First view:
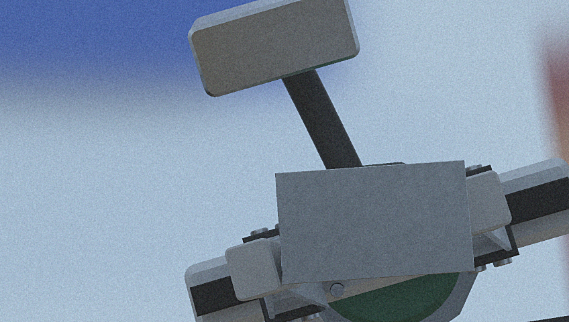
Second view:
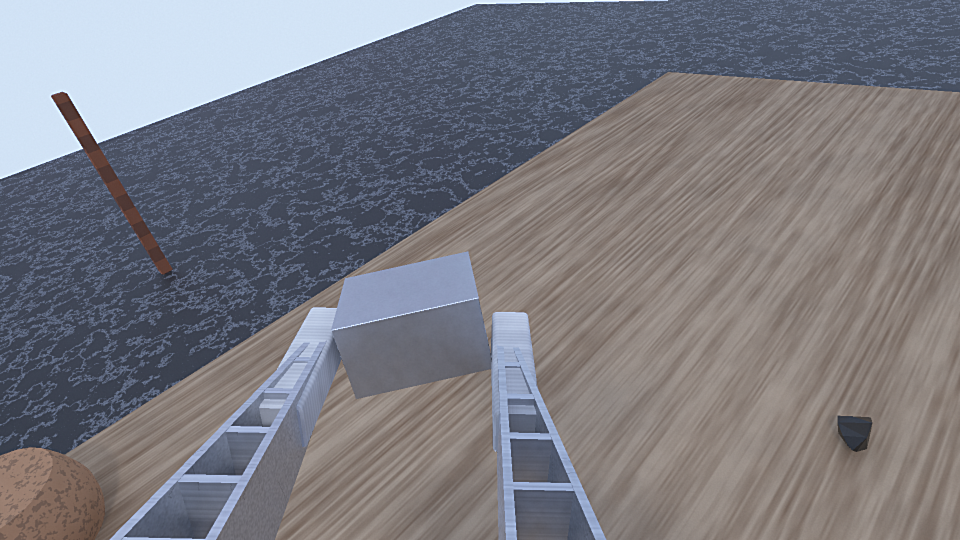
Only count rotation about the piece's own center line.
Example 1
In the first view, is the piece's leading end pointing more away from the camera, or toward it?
Toward
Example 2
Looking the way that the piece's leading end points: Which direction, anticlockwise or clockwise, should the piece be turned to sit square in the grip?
Clockwise
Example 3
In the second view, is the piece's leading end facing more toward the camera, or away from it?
Away
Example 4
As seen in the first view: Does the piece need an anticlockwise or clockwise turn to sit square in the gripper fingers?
Anticlockwise
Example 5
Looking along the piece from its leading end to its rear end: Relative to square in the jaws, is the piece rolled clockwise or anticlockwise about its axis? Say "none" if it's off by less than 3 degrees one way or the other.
Clockwise
